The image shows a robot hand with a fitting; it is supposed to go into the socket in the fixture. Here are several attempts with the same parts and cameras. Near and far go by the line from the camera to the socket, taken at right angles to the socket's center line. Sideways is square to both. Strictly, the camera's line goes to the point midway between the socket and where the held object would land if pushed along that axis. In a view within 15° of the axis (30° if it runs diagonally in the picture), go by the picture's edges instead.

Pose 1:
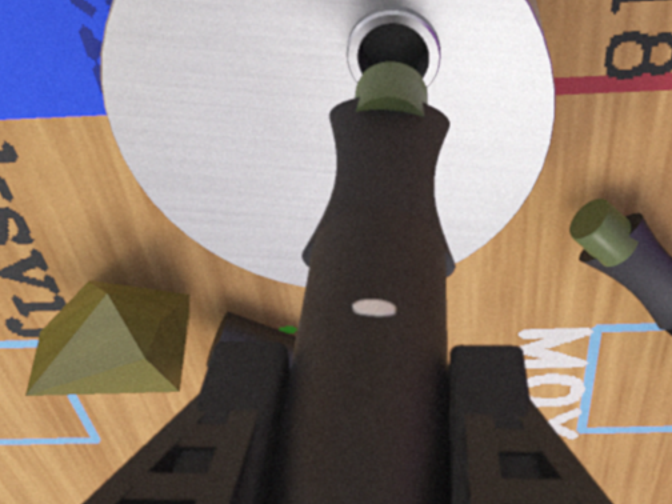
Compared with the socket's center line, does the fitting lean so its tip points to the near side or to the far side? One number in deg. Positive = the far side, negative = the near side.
0
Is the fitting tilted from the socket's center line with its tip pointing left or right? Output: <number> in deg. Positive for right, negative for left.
0
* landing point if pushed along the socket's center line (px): [394, 58]
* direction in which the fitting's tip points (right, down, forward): [0.02, -0.68, 0.73]

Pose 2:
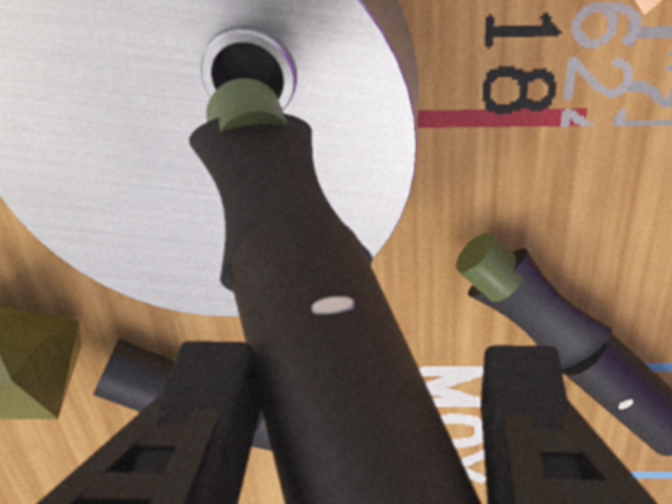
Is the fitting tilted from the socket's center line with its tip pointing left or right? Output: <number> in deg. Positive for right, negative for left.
-18
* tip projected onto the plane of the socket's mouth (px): [258, 78]
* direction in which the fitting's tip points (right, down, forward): [-0.31, -0.63, 0.71]

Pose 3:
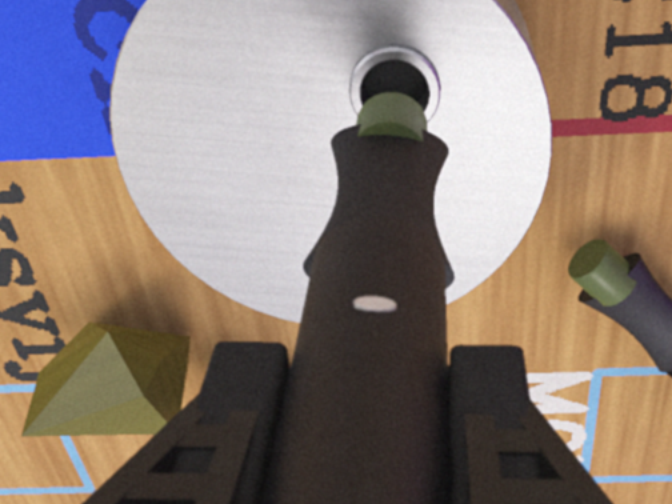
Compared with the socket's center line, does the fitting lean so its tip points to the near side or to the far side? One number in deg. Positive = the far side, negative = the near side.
0
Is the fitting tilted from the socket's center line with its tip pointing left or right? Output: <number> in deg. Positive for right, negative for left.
0
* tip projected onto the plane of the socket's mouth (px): [394, 94]
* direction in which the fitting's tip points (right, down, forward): [0.02, -0.62, 0.79]

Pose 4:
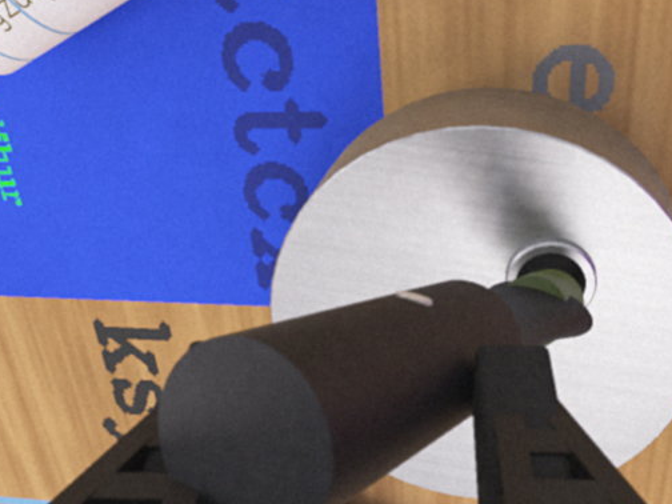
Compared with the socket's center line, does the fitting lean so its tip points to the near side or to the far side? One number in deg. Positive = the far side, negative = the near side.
+22
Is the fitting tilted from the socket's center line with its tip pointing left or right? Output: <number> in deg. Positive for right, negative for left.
+16
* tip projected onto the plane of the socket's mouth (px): [551, 284]
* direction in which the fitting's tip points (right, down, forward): [0.44, -0.13, 0.89]

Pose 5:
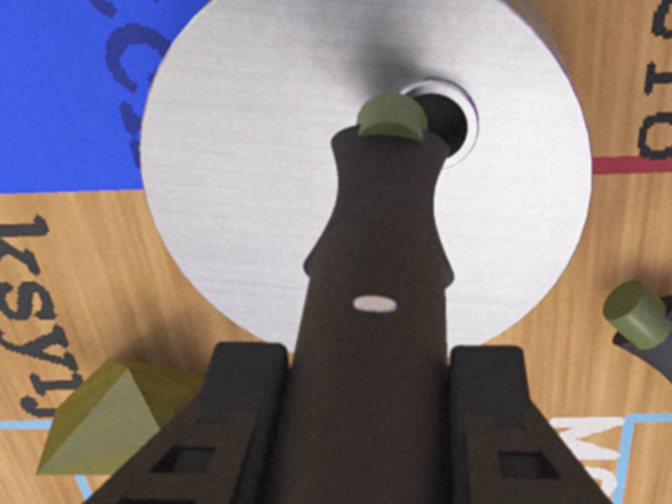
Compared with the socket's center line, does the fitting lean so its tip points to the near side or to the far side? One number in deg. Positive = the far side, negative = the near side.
-3
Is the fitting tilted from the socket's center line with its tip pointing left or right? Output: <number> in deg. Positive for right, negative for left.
-1
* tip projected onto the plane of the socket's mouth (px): [394, 111]
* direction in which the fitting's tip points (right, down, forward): [0.02, -0.62, 0.79]

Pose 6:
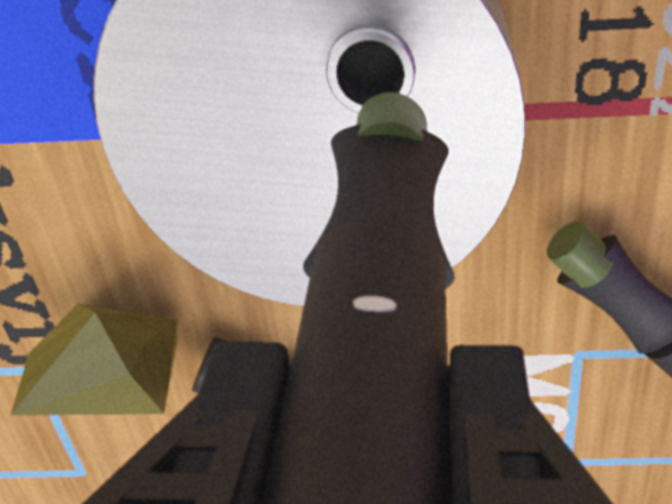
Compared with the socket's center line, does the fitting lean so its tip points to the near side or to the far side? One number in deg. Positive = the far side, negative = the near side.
0
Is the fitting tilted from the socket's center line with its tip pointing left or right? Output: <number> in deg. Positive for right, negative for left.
0
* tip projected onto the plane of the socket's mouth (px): [395, 81]
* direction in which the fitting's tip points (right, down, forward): [0.02, -0.62, 0.79]

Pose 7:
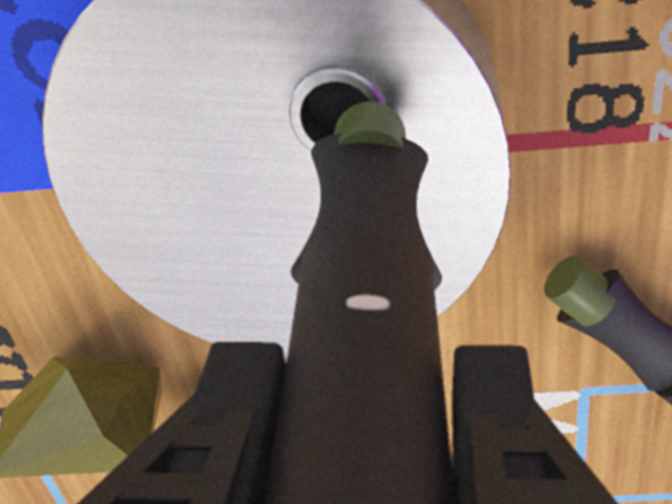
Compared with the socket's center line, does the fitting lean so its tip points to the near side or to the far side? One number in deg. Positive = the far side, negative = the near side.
+2
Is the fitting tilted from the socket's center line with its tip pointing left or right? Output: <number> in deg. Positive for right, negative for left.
-2
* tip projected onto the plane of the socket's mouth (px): [371, 127]
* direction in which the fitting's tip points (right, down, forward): [-0.03, -0.59, 0.80]
